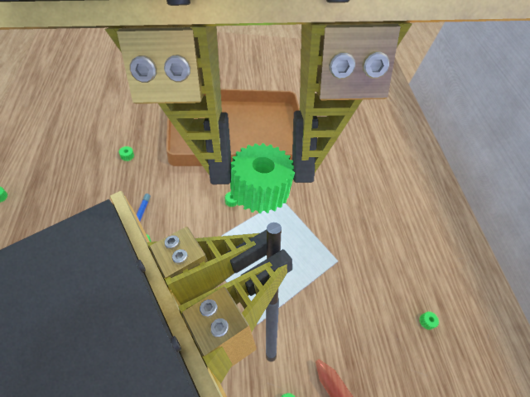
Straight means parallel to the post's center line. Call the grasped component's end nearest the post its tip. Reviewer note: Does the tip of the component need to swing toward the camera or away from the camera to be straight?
The tip needs to swing 5° toward the camera.
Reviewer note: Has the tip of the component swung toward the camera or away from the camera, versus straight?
The tip has swung 5° away from the camera.
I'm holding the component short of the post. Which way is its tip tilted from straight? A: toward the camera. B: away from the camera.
B
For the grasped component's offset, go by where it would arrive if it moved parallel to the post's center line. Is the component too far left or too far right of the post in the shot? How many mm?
Left, 5.1 mm
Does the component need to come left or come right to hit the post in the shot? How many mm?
Right, 5.1 mm
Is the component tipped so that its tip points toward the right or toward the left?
Its tip points toward the left.
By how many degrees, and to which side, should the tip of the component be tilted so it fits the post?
6° to the right
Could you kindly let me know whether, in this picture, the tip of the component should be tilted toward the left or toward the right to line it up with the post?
The tip should be tilted toward the right.
